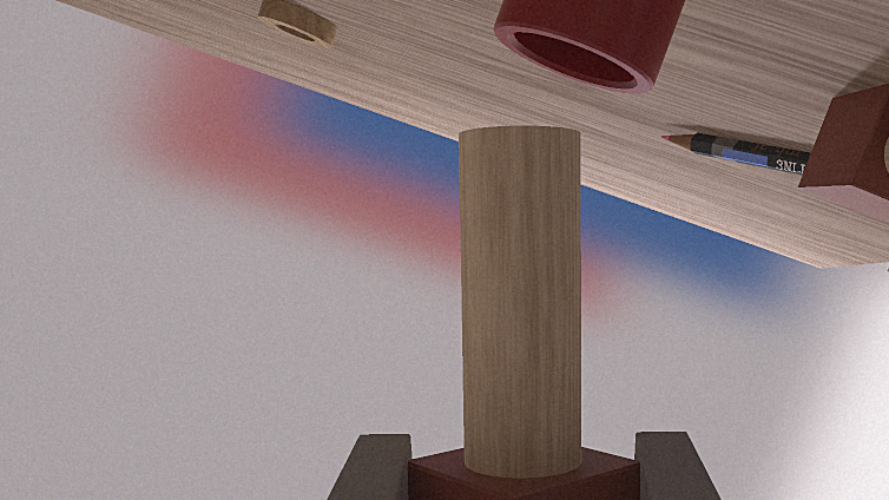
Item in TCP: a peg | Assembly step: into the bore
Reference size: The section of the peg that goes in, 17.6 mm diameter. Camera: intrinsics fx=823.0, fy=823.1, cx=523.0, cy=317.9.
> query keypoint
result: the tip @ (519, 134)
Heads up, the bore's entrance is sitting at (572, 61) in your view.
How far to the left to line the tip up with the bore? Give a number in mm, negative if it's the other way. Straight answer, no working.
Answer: -3.6
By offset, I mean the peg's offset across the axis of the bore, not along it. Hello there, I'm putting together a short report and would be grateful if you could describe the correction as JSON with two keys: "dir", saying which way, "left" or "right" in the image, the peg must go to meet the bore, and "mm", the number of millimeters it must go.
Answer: {"dir": "right", "mm": 3.6}
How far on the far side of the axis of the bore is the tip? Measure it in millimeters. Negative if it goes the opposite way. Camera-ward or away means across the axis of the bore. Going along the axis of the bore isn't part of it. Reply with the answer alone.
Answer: 0.3
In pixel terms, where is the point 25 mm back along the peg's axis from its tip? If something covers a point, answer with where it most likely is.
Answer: (521, 306)
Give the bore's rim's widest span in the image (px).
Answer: 127
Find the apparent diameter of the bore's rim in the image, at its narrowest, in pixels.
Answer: 29
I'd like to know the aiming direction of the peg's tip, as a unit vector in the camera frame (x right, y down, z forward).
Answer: [-0.01, -1.00, -0.10]
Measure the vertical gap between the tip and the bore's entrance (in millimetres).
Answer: 12.1
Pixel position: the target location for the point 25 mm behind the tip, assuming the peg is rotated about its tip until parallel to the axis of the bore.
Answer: (461, 296)
